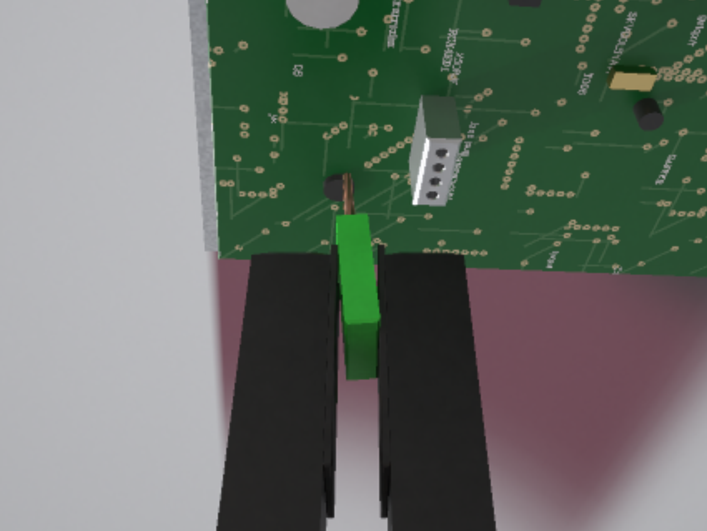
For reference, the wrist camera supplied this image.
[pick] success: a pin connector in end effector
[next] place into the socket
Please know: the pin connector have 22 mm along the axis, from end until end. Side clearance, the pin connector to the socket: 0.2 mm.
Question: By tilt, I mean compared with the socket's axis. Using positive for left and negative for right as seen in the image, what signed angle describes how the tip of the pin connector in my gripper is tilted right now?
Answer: 3°
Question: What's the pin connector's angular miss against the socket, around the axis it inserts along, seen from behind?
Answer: 5 degrees counterclockwise
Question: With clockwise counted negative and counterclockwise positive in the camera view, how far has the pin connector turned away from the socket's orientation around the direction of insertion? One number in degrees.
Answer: +5°
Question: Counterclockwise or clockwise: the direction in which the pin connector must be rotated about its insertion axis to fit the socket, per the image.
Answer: clockwise
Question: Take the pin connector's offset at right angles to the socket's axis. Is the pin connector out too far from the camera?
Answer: No
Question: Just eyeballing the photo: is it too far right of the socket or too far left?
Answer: It's too far left.
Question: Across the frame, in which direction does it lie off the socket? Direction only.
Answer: left
